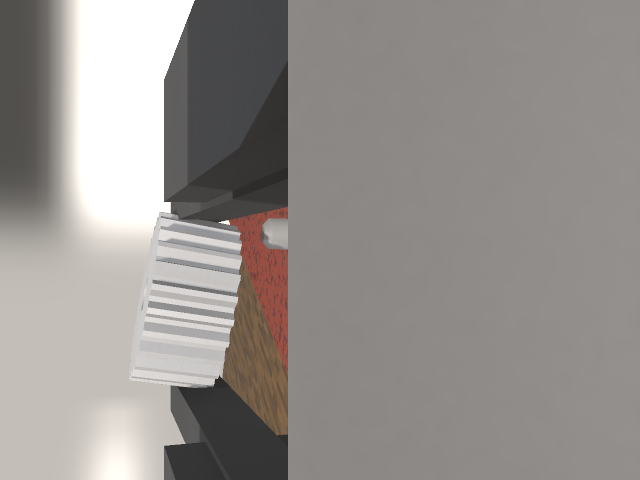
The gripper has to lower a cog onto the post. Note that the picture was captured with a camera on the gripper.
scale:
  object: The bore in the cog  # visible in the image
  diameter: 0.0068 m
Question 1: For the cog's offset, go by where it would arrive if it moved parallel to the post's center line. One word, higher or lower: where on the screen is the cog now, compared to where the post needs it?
lower
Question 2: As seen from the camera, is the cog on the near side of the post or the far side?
far
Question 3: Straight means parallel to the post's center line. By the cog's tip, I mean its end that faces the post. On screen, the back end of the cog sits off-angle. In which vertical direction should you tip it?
Down
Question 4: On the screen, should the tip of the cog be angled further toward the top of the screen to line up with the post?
Yes
